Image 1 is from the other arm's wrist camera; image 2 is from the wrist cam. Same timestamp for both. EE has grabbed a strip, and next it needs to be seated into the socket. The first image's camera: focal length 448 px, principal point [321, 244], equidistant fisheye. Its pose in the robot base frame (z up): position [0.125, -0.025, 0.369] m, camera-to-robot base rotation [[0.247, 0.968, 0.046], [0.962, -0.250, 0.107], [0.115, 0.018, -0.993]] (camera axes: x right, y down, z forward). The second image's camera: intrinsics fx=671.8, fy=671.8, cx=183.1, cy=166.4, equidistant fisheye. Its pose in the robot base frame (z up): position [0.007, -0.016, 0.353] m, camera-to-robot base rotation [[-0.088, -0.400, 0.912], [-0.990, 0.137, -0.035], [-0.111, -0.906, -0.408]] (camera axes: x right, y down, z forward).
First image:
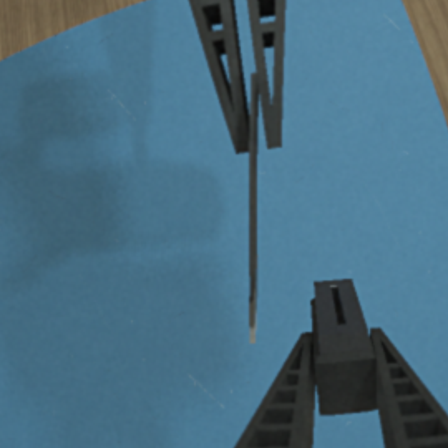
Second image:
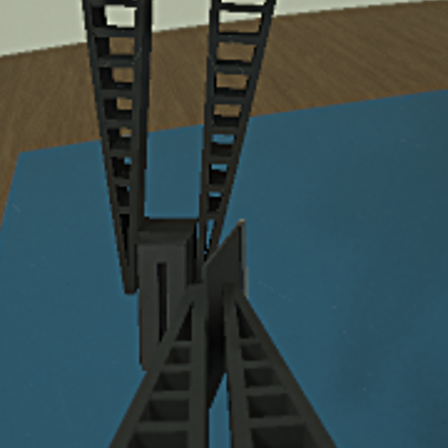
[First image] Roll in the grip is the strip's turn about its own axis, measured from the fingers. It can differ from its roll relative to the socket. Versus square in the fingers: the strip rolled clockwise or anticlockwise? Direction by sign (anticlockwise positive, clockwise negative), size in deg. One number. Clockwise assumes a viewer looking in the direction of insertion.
-1

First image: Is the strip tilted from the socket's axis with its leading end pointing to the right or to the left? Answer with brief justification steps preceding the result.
Leading end at [254, 313]
50 mm back along its center line: [255, 95]
If it were straight, that would be at [229, 96]
The difference has a component of 27.6 px to the right
At about 4.82 px/mm, that's 27.6 / 4.82 = 5.7 mm
Its back end leans asin(5.7 / 50) = 7° that way, so its leading end points to the left
Answer: left

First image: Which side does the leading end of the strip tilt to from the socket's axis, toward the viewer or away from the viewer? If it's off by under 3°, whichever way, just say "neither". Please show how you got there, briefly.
If it were straight, the strip would be seen about 66° from end-on
It's seen about 59° from end-on
Its back end leans 66 - 59 = 7° toward the viewer, so its leading end points away from the viewer
Answer: away

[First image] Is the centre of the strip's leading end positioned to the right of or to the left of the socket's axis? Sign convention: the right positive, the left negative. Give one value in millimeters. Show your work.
Leading end at [254, 313], socket at [337, 303]
Gap along the axis ≈ 4.9 mm
Pushed straight in, it lands at [256, 332]
Its miss has a component of 83.2 px to the left
Scale that way ≈ 3.94 px/mm
Offset = 83.2 / 3.94 = 21.1 mm
Answer: -21.1

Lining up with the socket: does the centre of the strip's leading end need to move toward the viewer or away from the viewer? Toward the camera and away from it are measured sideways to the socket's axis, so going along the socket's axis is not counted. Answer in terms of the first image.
away

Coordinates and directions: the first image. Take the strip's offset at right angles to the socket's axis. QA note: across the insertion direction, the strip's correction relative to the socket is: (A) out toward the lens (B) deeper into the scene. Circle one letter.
B

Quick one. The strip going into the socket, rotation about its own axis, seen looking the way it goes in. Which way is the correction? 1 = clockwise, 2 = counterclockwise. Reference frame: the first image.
1
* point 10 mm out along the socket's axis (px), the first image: [335, 268]
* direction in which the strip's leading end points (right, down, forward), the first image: [-0.05, 0.93, 0.38]
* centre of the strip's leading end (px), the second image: [244, 269]
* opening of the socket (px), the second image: [162, 310]
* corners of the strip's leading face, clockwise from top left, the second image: [240, 218], [245, 218], [248, 317], [243, 317]
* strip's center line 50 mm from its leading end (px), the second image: [211, 331]
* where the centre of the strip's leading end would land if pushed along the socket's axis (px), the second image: [244, 262]
